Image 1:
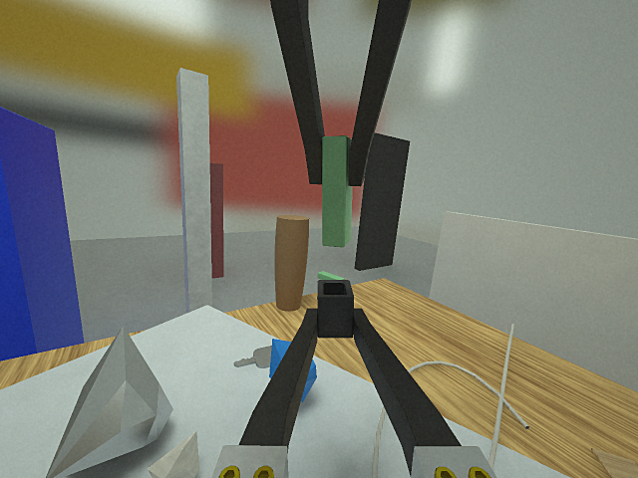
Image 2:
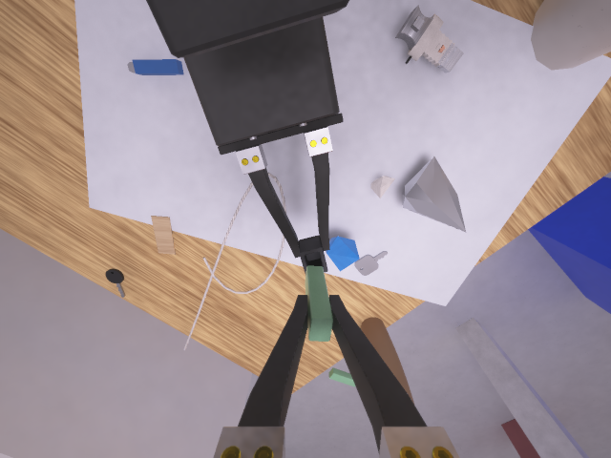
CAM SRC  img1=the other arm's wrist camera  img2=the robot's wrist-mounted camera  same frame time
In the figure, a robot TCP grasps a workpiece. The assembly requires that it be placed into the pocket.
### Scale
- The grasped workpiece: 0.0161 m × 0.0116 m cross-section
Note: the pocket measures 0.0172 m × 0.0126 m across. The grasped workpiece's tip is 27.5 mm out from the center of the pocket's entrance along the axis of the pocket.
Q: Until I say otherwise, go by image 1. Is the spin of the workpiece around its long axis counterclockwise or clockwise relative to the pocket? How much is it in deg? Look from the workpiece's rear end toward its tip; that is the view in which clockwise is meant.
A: clockwise, 19°
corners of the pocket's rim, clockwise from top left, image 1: x=323, y=281, x=344, y=281, x=347, y=294, x=323, y=294
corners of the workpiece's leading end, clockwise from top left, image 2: x=307, y=265, x=322, y=266, x=320, y=284, x=305, y=284
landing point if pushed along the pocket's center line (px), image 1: x=336, y=292
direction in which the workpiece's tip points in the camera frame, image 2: [-0.04, -0.40, 0.92]
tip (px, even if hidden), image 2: x=313, y=275
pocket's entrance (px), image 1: x=334, y=287
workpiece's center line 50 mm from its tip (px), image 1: x=338, y=139
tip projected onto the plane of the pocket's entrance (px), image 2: x=311, y=256
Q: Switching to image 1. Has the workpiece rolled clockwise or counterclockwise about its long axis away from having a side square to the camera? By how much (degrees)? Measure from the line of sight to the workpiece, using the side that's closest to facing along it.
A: clockwise, 15°
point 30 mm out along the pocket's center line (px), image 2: x=317, y=284
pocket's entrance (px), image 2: x=313, y=262
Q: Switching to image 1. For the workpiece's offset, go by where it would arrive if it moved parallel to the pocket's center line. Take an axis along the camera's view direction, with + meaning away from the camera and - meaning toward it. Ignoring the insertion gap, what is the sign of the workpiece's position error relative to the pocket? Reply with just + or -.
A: -
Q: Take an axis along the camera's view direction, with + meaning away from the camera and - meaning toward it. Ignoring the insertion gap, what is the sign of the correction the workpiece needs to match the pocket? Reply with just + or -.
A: +
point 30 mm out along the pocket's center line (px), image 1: x=335, y=235
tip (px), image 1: x=337, y=243
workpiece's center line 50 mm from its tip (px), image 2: x=320, y=329
